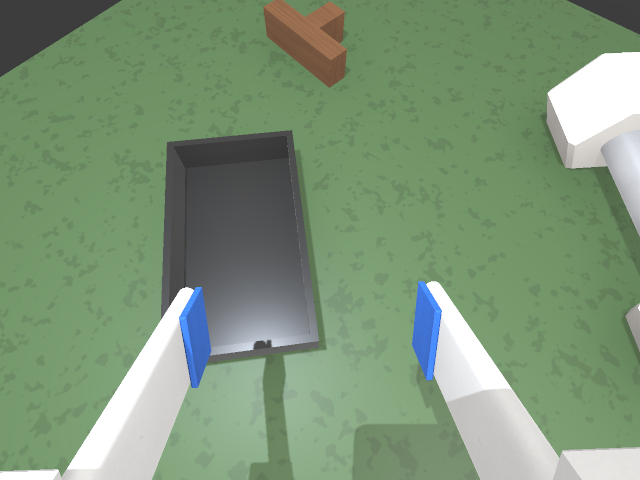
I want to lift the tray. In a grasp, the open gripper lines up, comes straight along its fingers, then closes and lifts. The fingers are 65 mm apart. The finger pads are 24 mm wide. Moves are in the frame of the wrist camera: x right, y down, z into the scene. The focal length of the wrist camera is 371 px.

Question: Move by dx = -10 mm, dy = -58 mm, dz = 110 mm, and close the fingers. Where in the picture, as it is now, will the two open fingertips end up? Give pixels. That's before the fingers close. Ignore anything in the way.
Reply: (245, 184) and (351, 182)

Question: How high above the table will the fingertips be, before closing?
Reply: 25 mm

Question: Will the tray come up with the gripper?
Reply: Yes.
